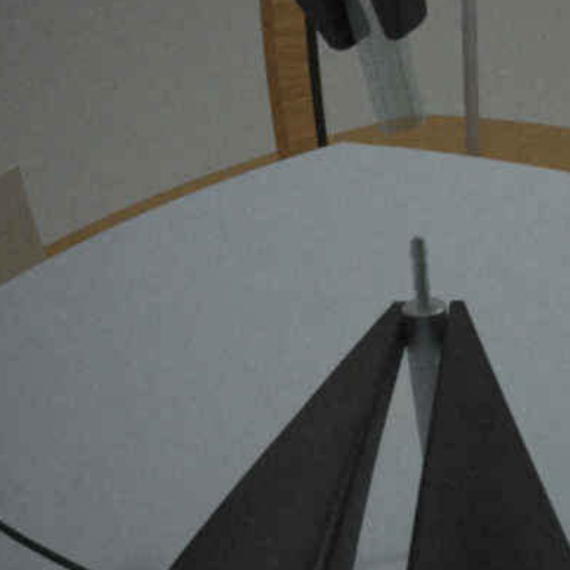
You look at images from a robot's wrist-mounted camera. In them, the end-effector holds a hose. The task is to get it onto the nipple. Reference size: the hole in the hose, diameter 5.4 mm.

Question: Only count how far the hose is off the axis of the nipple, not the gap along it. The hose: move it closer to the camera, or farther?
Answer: Farther
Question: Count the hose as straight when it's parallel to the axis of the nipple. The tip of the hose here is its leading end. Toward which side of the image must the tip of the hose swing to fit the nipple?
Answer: Left
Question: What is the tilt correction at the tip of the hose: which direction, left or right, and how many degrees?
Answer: Left, 10°
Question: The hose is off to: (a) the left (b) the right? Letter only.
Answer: a
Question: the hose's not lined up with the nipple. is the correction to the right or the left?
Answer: to the right
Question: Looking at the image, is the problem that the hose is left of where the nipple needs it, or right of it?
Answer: It's left of it.
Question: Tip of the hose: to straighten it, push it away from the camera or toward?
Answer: Toward
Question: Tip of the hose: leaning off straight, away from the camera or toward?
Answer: Away
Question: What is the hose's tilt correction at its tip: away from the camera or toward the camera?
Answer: The tip needs 14° toward the camera.
